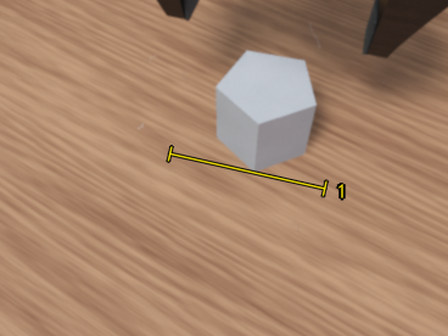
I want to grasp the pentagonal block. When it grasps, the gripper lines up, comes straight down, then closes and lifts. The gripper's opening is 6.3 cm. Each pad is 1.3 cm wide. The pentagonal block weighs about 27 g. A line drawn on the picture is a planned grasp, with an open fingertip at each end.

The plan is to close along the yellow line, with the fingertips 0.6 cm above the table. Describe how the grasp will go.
It slips out as the fingers close.
